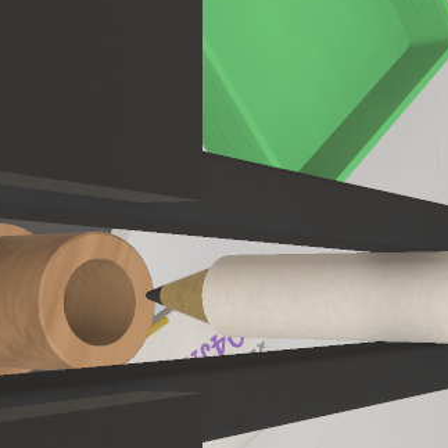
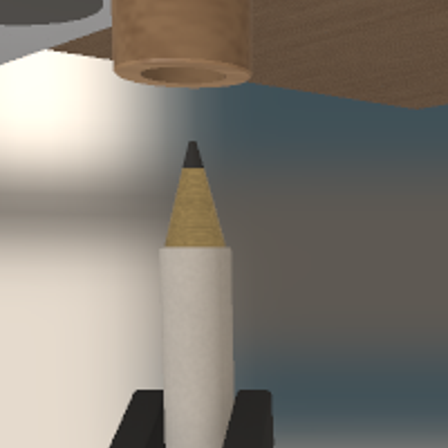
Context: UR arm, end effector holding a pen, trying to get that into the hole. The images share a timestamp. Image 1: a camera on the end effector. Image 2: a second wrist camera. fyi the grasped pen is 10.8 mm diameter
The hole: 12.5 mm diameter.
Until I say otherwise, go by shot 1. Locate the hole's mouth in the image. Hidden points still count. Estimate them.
(100,302)
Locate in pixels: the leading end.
(148,295)
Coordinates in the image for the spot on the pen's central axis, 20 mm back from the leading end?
(256,296)
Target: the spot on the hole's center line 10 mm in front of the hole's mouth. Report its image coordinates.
(145,302)
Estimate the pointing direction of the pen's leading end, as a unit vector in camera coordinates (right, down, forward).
[-0.81, -0.01, 0.58]
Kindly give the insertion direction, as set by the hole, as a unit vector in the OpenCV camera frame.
[-0.76, -0.01, 0.64]
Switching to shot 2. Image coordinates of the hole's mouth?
(183,75)
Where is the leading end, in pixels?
(192,141)
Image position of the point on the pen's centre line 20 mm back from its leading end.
(196,277)
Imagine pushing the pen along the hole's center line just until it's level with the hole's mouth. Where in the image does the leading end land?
(191,77)
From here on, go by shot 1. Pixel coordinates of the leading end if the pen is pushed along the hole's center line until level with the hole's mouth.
(106,295)
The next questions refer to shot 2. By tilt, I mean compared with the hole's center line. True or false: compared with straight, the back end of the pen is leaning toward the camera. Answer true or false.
false
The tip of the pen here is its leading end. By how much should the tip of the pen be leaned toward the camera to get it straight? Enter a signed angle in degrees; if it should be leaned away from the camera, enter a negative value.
-4.6°
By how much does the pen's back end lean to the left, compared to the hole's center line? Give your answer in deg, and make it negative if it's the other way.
-0.5
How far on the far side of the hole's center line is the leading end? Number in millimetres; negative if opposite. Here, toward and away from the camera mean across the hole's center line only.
0.9
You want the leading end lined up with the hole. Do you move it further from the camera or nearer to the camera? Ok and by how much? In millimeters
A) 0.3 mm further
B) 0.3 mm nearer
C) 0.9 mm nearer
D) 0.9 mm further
C
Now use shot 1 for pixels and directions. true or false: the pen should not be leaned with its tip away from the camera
false
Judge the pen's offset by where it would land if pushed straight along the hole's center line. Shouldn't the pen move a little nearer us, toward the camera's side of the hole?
Yes
